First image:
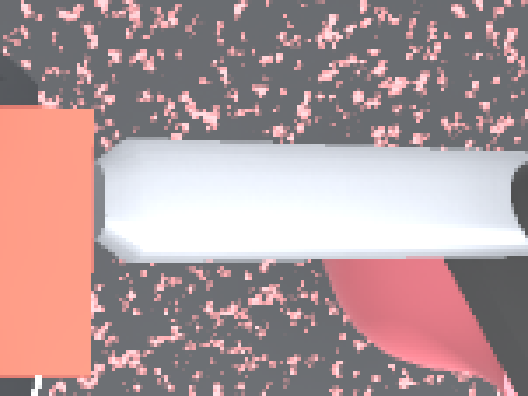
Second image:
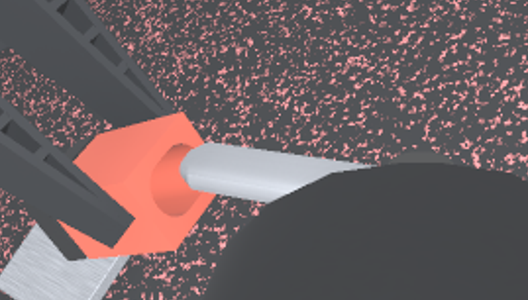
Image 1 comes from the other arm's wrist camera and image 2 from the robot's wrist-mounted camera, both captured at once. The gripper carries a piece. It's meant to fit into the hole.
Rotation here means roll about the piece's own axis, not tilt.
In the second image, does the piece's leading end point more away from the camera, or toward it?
Away
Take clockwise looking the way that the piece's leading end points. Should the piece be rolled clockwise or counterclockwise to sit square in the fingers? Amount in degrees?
Clockwise, 20 degrees
